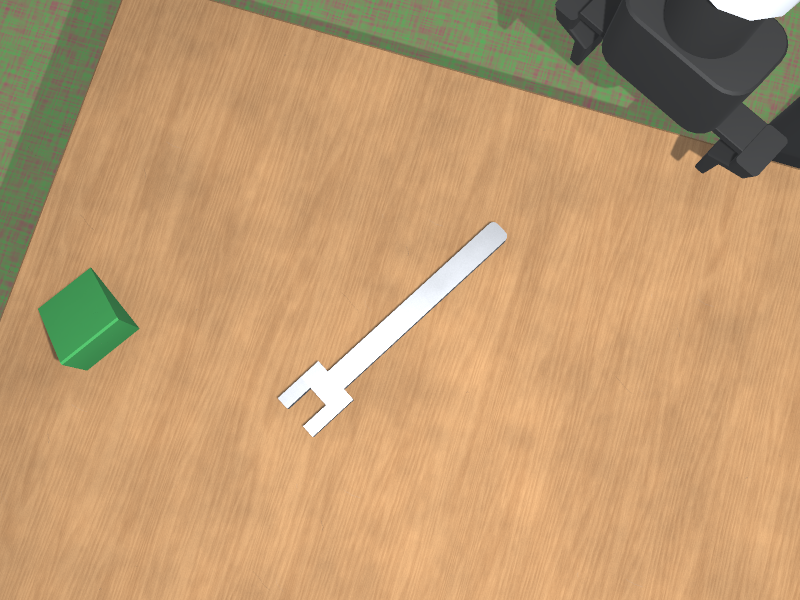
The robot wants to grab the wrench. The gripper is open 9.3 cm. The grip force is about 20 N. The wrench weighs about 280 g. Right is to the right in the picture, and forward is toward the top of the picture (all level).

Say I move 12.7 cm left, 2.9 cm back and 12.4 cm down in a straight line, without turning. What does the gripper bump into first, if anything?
The wrench
